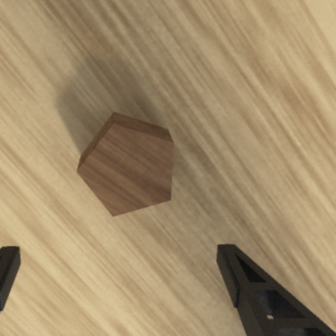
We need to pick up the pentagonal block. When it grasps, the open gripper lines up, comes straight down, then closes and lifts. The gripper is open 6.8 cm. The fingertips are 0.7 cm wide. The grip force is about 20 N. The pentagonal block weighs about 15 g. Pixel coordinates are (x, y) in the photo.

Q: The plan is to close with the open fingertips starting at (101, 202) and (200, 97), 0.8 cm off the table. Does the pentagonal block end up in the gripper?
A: Yes.
